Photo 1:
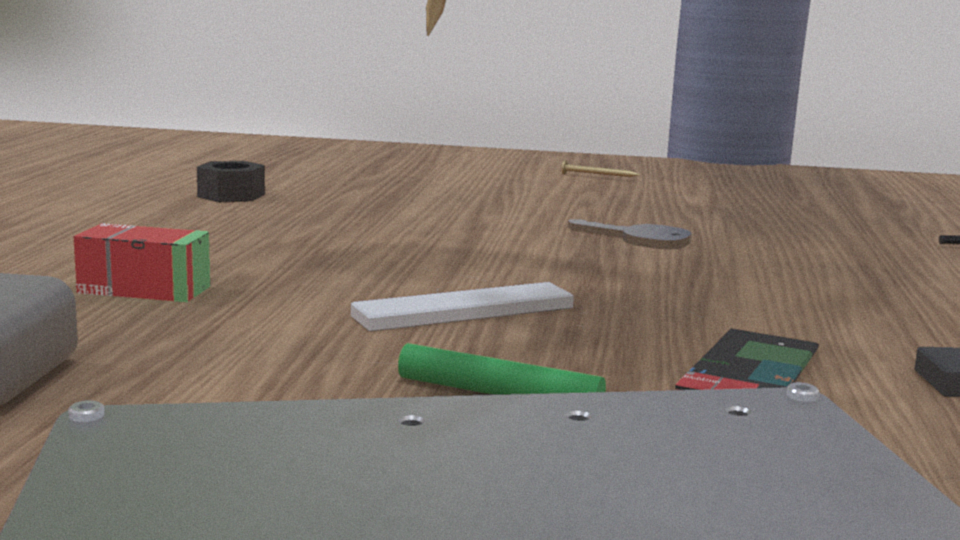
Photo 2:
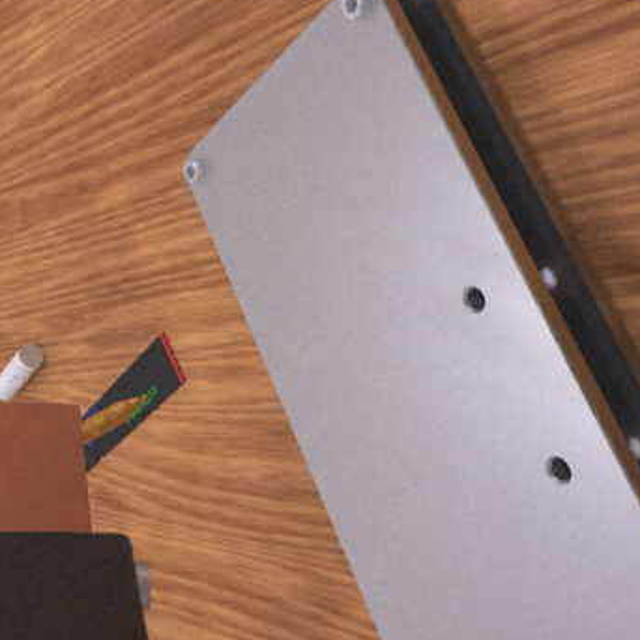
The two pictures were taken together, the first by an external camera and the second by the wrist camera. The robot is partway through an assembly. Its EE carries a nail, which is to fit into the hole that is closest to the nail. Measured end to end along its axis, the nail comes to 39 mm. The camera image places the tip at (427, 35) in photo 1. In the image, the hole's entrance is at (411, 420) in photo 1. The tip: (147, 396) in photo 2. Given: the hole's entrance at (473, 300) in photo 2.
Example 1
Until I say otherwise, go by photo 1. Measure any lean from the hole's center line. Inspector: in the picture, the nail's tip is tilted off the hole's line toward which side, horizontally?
Left
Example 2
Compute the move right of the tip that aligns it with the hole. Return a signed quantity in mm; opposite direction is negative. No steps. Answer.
-1.5
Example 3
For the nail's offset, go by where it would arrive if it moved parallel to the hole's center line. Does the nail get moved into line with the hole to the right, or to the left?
left
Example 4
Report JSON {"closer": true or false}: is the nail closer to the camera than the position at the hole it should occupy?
{"closer": false}
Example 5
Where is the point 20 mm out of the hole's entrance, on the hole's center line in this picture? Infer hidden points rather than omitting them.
(413, 323)
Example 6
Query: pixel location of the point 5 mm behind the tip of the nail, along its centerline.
(434, 9)
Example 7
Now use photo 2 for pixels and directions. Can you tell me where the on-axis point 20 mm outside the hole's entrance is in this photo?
(394, 321)
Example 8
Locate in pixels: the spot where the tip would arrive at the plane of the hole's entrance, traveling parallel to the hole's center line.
(479, 306)
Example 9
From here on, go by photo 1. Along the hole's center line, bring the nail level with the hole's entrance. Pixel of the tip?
(419, 419)
